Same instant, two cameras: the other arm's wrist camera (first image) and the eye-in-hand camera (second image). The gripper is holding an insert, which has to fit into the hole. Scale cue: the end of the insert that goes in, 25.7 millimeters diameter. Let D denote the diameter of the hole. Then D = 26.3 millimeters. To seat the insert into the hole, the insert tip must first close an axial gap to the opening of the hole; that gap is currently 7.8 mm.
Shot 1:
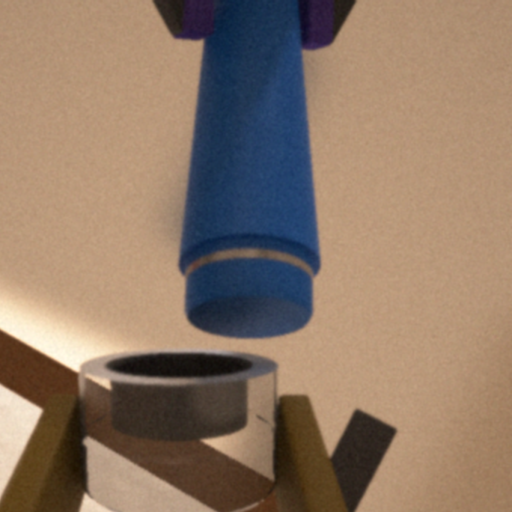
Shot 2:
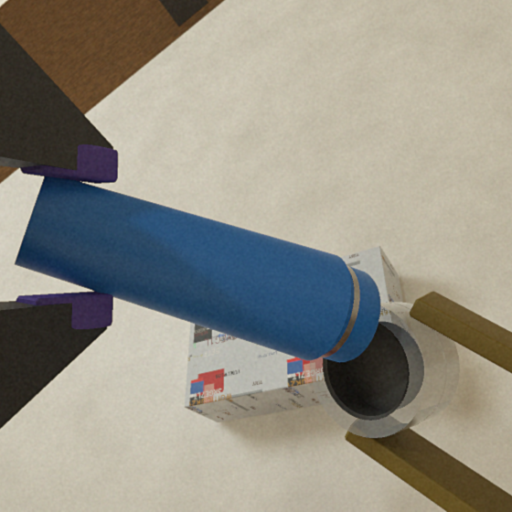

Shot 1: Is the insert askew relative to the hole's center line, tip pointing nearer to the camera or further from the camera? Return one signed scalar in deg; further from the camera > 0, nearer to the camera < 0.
-27

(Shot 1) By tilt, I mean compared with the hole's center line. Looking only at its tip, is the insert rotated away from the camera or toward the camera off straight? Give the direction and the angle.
Toward the camera, 27°

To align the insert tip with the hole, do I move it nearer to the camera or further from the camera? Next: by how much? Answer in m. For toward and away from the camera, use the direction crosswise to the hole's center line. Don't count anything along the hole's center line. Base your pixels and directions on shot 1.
Nearer, 0.0068 m

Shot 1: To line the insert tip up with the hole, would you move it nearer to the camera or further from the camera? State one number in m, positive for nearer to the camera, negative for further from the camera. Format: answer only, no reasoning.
0.0068

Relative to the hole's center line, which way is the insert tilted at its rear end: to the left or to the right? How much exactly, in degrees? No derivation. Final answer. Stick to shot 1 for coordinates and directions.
Right, 1°

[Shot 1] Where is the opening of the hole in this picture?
(179, 363)

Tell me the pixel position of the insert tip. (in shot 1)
(248, 319)

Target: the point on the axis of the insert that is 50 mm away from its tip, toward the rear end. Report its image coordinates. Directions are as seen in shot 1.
(251, 109)

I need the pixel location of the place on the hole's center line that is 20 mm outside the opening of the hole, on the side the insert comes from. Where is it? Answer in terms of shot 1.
(178, 258)

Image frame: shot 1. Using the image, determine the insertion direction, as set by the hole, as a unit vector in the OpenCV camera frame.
[0.00, 0.99, 0.16]

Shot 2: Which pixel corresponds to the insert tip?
(351, 316)

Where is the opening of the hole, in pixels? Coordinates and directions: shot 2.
(363, 368)

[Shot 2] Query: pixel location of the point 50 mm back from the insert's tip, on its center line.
(182, 264)

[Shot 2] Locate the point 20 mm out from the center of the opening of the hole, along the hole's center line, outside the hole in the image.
(322, 376)

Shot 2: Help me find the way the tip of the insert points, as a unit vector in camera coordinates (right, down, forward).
[0.87, 0.30, 0.40]

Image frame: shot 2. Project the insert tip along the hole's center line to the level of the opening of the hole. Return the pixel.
(366, 315)

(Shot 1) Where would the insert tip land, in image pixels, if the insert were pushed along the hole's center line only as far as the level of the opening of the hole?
(247, 358)

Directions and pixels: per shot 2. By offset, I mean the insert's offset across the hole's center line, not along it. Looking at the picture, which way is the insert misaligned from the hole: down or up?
Up

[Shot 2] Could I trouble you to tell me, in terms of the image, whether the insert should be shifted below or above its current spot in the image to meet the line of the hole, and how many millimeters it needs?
Below, 14.6 mm

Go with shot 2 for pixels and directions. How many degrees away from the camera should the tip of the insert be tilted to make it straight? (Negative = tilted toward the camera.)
20°
